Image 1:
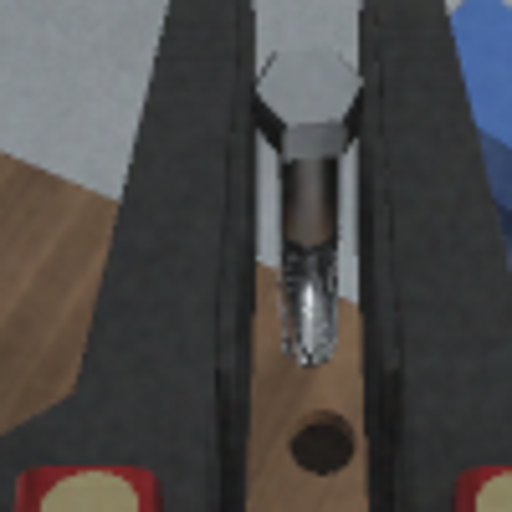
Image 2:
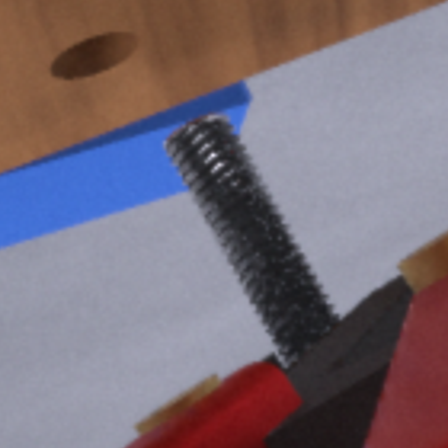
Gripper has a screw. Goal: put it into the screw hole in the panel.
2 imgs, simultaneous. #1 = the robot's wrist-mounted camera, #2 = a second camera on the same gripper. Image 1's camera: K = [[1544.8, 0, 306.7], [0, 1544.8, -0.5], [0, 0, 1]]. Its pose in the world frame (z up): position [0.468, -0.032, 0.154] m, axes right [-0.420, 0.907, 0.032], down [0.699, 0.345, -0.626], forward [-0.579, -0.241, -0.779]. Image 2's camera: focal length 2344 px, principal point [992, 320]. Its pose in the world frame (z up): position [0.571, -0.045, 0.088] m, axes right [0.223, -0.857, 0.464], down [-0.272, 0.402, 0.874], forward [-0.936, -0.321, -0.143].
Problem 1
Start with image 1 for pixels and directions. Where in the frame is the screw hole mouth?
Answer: [322, 441]
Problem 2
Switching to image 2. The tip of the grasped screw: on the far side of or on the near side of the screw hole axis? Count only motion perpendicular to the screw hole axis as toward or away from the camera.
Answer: far side
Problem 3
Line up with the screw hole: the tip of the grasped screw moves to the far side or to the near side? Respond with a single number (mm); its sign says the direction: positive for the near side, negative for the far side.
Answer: 5.8
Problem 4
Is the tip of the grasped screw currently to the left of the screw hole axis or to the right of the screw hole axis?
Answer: right
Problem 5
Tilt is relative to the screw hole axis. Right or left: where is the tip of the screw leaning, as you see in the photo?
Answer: left
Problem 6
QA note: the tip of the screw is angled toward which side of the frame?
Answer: Left
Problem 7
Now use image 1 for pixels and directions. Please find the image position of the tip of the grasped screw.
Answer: [308, 344]
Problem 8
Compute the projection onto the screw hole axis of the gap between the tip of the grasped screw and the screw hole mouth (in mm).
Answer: 5.3
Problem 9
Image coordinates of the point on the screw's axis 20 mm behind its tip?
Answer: [309, 213]
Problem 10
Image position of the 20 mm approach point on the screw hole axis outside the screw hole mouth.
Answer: [332, 339]
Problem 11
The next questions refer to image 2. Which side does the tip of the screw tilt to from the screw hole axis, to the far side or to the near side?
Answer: near side
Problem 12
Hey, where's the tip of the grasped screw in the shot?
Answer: [195, 129]
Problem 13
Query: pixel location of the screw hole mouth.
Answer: [95, 55]
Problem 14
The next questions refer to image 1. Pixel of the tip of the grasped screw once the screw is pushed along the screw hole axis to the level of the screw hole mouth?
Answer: [306, 370]
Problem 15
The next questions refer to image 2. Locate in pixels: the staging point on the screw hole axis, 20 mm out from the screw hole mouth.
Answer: [220, 317]
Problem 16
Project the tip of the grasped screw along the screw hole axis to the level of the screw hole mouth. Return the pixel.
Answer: [163, 64]
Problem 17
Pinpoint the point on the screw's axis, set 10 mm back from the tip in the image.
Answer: [264, 254]
